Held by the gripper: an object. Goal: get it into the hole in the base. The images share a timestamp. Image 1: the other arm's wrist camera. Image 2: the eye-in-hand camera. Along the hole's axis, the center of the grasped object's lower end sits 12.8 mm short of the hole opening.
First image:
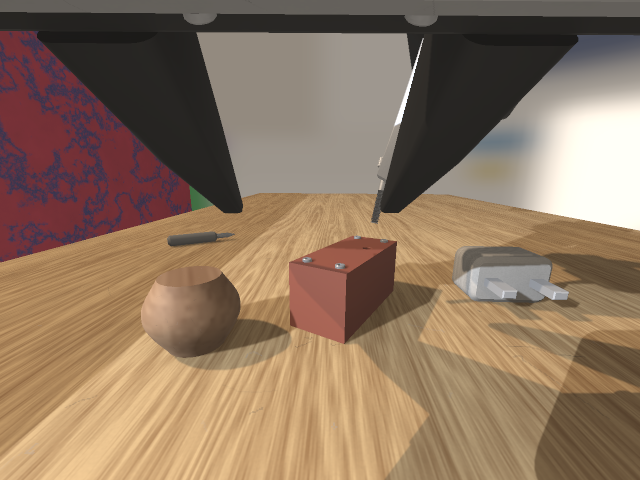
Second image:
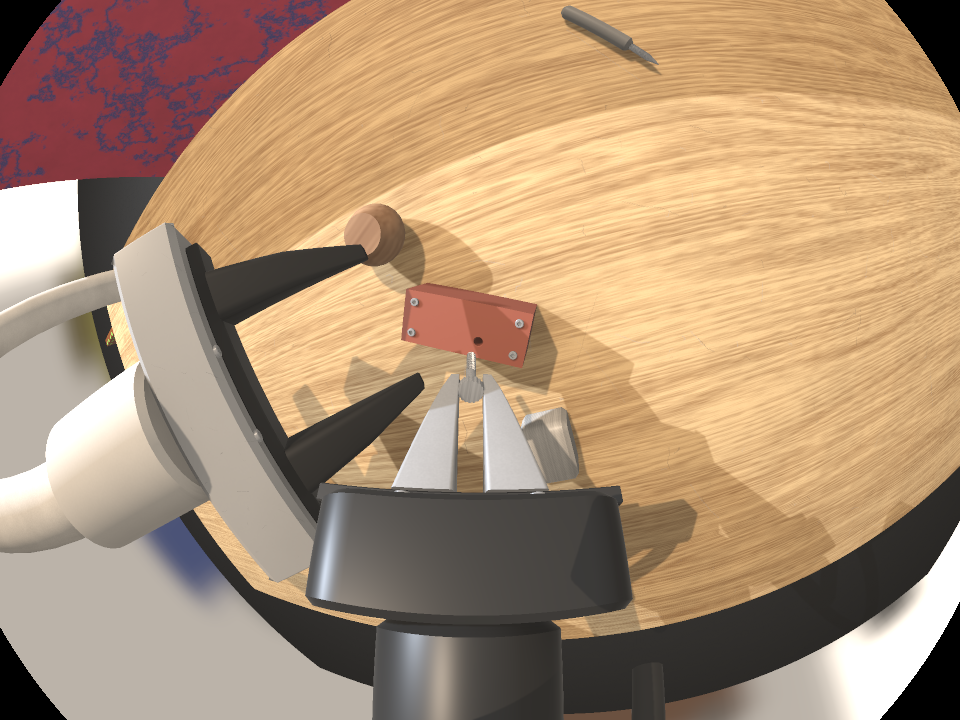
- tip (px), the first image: (374,223)
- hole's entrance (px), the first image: (367,248)
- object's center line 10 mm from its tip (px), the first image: (379,202)
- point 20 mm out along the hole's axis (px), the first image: (369,207)
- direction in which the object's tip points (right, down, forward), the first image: [-0.22, 0.97, 0.08]
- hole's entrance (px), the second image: (478,341)
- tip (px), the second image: (471,355)
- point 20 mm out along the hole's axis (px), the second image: (467,354)
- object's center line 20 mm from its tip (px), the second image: (471,378)
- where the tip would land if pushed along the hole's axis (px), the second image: (477,347)
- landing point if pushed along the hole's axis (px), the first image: (372,248)
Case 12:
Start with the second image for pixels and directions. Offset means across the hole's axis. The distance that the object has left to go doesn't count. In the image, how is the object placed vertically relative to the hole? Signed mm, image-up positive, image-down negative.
-3 mm
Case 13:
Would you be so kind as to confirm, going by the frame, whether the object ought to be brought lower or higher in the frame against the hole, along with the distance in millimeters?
Higher, 3 mm
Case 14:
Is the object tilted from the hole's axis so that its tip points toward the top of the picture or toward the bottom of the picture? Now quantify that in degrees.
8° up
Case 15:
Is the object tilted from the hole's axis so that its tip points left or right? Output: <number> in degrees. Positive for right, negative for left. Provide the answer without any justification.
-13
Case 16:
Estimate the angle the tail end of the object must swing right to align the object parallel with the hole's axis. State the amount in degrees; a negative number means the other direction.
-13
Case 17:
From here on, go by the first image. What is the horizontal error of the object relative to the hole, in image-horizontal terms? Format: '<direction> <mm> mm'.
right 3 mm
